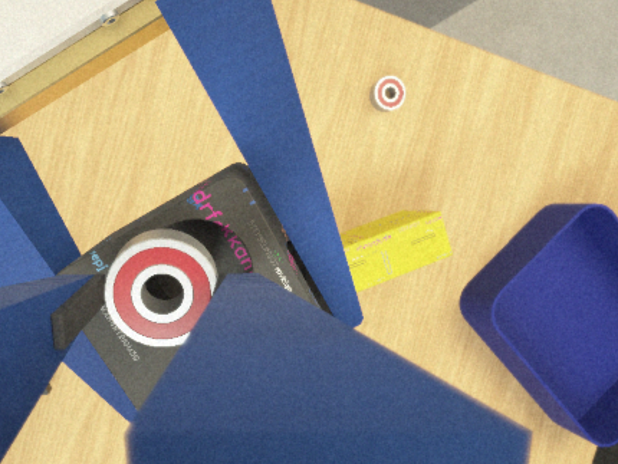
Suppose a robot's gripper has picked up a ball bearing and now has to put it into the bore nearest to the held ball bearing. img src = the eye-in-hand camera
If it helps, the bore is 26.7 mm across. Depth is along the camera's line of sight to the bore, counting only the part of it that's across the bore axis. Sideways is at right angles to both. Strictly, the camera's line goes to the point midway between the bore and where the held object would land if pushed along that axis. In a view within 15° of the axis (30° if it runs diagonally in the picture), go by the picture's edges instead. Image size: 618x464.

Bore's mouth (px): x=198, y=273
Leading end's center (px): x=164, y=280
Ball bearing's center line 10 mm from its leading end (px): x=162, y=292
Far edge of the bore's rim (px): x=173, y=318
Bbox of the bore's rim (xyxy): [144, 220, 251, 324]
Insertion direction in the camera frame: [0.00, -0.26, 0.97]
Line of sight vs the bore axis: 16°
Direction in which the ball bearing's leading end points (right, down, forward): [-0.12, -0.26, 0.96]
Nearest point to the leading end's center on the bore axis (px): x=197, y=275
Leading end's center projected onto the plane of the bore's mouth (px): x=166, y=279
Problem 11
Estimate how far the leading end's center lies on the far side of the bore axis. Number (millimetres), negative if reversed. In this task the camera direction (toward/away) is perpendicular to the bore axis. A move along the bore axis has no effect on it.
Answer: 5.2
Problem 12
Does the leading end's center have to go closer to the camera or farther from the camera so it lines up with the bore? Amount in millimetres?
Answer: Closer, 5.2 mm
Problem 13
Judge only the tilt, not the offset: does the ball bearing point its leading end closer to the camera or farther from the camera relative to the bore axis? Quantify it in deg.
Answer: Farther, 3°
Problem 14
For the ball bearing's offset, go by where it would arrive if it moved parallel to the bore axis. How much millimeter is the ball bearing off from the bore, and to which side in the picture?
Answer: 6.2 mm to the left
